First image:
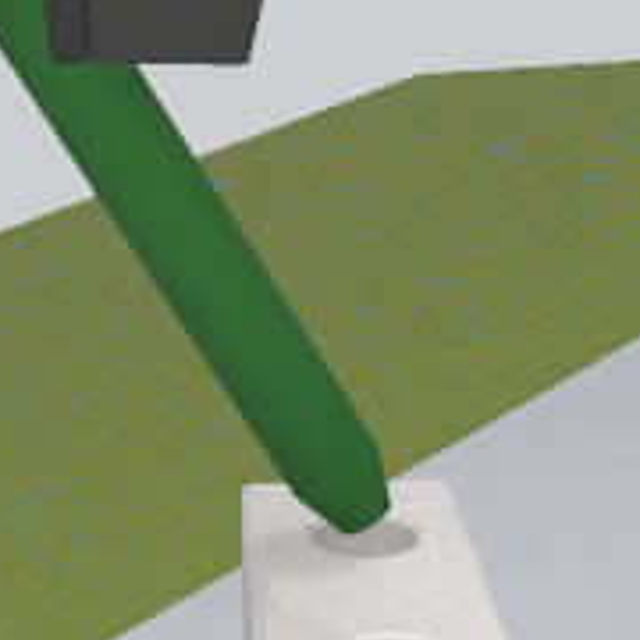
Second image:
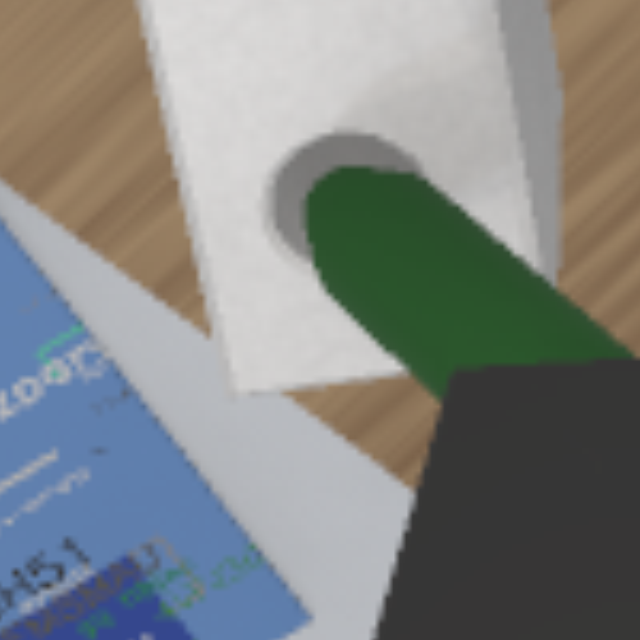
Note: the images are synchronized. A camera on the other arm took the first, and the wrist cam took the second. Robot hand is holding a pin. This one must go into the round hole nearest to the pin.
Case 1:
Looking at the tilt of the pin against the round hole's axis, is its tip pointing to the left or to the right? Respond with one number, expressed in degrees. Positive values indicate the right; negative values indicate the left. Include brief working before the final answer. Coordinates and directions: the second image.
Tip at x=341, y=204
10 mm back along its center line: x=445, y=298
If it were straight, that would be at x=323, y=323
The difference has a component of 118.1 px to the right
At about 22.96 px/mm, that's 118.1 / 22.96 = 5.1 mm
Its rear end leans asin(5.1 / 10) = 31° that way, so its tip points to the left
So: -31

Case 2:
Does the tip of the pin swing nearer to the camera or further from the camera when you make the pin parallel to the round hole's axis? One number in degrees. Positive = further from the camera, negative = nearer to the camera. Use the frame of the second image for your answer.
-7

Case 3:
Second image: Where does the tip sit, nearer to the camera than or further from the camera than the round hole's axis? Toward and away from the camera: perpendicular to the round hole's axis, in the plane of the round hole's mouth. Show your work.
The second image: tip at x=341, y=204, round hole at x=348, y=209
The first image: tip at x=366, y=517, round hole at x=364, y=532
Let g be the gap along the axis, d the offset away from the second image's camera, and s the offset to the right in the second image
s ≈ -0.4 mm
In the second image it looks -0.2 mm out along the axis: 0.51 g + 0.86 d = -0.2
In the first image it looks 1.0 mm out along the axis: 0.91 g + 0.41 d + 0.08 s = 1.0
Solving: g = 1.7 mm, d = -1.2 mm
So: Nearer
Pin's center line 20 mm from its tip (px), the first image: x=213, y=281
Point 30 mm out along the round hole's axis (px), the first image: x=373, y=109
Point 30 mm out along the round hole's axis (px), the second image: x=286, y=620
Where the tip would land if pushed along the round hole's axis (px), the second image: x=344, y=185
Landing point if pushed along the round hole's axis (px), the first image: x=365, y=540

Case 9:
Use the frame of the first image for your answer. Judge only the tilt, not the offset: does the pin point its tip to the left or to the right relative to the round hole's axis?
Right
